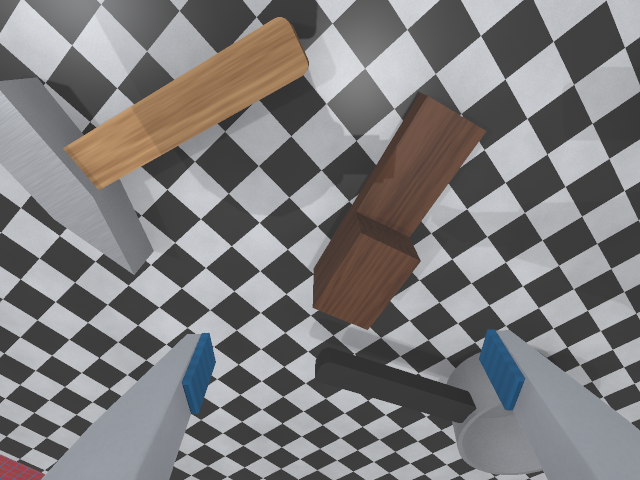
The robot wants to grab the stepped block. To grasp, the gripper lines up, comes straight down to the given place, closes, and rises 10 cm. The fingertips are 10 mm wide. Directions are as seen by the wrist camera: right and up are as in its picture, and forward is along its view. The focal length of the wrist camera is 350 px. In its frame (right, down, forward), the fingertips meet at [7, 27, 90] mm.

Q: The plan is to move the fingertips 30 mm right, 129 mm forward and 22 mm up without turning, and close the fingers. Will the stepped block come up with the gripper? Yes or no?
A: Yes
